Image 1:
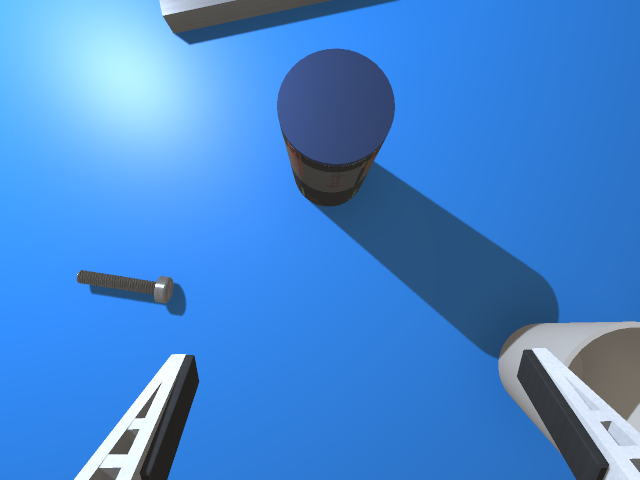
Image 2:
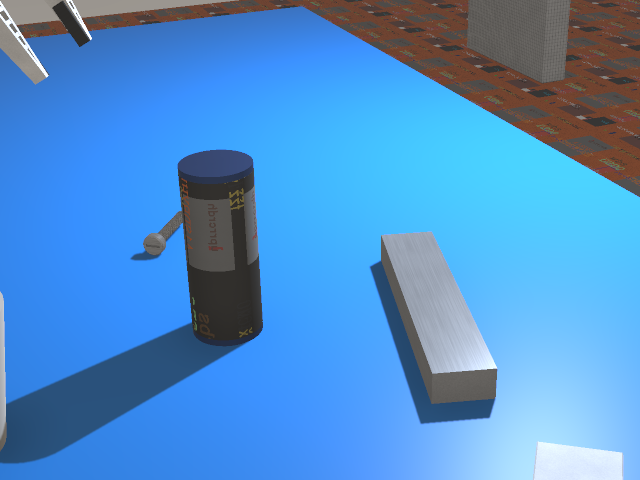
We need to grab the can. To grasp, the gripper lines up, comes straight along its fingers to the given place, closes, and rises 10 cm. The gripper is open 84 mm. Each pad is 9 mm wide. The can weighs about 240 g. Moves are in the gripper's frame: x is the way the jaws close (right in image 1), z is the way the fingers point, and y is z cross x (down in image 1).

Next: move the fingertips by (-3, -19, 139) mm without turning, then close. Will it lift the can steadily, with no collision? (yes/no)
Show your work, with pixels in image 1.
Open fingertips: (251, 154) and (408, 152)
Their height above the table: 97 mm
Way in: clear.
The fingers overlap it by 37 mm from their tips.
Width at the pads: 49 mm
Once gripped, the pads press on it about 20° from head-on.
Weight: about 240 g
Center of mass: (331, 147)
The pads can hold that.
Answer: yes

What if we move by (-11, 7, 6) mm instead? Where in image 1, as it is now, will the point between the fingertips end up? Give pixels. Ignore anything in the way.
(316, 368)

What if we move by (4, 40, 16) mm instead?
(363, 421)

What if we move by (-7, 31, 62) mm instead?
(325, 319)

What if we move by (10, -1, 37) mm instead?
(377, 285)
